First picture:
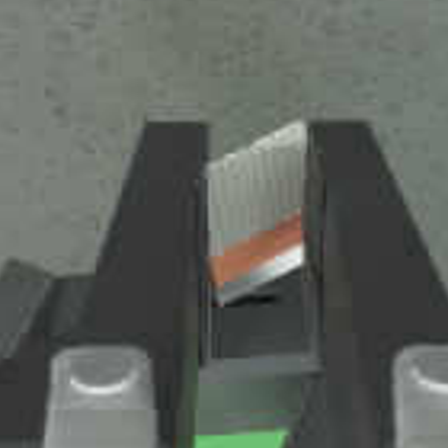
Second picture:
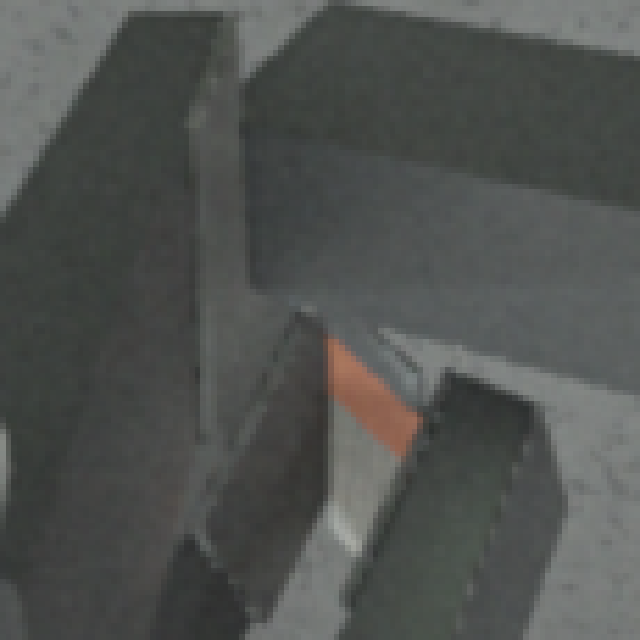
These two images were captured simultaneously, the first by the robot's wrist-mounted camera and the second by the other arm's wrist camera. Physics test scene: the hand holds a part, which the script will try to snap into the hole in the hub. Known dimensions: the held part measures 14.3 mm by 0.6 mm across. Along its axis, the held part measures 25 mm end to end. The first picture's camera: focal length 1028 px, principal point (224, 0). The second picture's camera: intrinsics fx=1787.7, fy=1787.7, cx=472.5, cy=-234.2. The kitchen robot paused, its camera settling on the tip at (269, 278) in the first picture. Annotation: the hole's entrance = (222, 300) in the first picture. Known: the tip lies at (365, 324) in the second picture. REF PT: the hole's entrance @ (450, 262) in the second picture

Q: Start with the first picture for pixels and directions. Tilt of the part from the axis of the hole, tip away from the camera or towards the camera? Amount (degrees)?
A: 2° away

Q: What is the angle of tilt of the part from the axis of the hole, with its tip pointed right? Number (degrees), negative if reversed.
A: -1

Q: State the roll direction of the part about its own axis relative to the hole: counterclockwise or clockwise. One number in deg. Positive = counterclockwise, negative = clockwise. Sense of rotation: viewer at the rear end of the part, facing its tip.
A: 27

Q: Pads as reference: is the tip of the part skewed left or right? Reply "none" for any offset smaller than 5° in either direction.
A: right

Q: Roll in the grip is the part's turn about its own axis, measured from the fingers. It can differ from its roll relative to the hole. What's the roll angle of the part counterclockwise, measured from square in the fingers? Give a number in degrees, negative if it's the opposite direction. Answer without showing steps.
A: 27

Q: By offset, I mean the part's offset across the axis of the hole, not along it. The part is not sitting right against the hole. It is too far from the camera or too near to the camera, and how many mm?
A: Too near to the camera, by 2.8 mm.

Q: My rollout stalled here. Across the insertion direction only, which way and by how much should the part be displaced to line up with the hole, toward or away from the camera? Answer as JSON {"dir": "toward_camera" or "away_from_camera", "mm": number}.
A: {"dir": "away_from_camera", "mm": 2.8}
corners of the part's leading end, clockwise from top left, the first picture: (217, 302), (316, 250), (319, 254), (220, 306)
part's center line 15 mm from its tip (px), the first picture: (257, 205)
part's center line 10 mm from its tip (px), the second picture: (372, 428)
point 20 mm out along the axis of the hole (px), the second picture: (468, 473)
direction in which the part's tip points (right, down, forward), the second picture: [-0.03, -0.93, -0.36]
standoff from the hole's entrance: 6.4 mm
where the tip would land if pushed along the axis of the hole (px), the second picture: (358, 254)
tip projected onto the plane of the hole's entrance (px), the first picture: (275, 307)

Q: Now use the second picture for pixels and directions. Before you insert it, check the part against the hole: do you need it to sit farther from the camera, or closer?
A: Closer

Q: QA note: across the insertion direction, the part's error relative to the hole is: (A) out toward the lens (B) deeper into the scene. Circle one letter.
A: B
